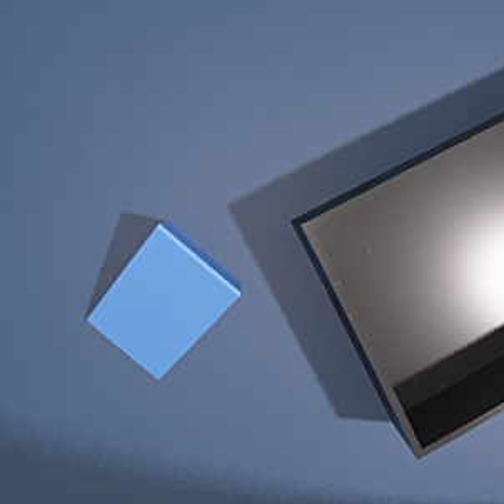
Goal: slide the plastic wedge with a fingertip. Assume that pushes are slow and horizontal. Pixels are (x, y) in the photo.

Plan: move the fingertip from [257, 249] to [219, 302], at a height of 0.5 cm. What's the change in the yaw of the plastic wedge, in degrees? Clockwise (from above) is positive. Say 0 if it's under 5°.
26
